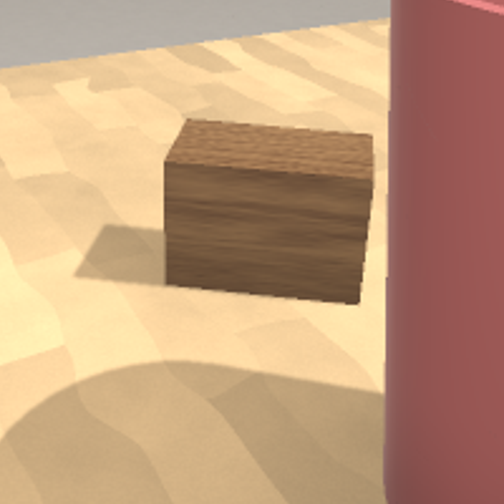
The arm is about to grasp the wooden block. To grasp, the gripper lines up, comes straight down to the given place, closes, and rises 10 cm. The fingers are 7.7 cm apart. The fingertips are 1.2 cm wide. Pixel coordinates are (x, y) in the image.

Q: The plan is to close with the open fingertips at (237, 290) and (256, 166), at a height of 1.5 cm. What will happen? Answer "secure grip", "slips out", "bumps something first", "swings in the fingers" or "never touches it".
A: secure grip
